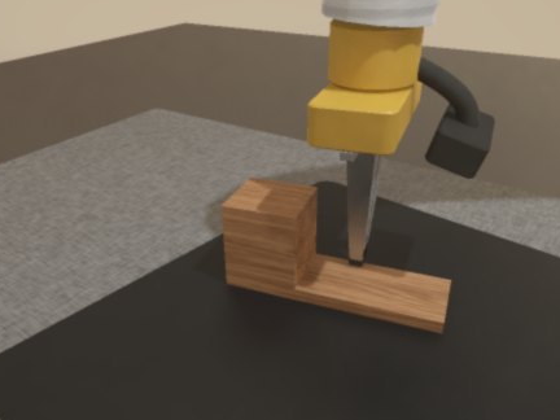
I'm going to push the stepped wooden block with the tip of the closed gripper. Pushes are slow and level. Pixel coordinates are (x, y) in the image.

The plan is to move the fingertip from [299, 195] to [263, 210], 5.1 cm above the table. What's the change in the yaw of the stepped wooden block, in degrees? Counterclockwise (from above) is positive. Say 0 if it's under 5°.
18
